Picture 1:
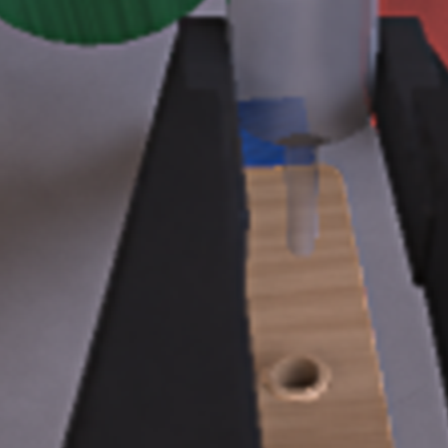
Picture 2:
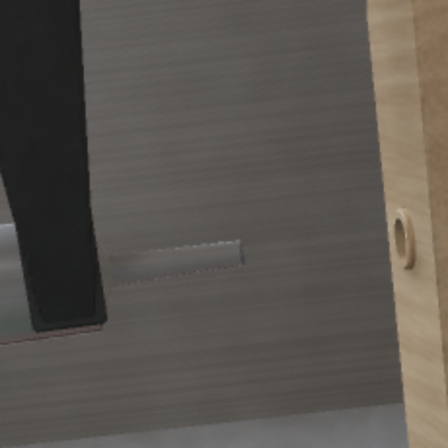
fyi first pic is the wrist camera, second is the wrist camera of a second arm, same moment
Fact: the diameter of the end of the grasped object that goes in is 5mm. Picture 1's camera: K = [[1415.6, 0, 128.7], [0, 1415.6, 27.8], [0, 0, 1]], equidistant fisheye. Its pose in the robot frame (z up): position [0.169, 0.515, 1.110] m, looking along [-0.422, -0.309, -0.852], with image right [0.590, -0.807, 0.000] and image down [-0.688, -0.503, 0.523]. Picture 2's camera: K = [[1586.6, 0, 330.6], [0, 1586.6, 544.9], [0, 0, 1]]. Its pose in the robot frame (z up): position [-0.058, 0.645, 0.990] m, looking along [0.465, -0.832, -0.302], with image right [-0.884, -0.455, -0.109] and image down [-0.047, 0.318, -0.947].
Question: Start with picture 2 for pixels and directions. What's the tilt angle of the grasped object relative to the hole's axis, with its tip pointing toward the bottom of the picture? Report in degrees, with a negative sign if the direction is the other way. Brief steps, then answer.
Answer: Tip at (241, 252)
30 mm back along its center line: (59, 277)
If it were straight, that would be at (59, 277)
The difference has a component of 0.0 px toward the bottom of the picture
At about 6.31 px/mm, that's 0.0 / 6.31 = 0.0 mm
Its tail end leans asin(0.0 / 30) = 0° that way
=> 0
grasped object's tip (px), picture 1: (301, 247)
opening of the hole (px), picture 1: (296, 373)
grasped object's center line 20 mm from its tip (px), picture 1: (302, 133)
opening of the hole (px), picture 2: (400, 239)
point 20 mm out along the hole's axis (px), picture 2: (284, 255)
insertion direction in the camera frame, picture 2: [0.97, -0.17, 0.18]
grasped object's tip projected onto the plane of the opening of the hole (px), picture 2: (399, 230)
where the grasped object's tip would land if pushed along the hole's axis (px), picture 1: (299, 379)
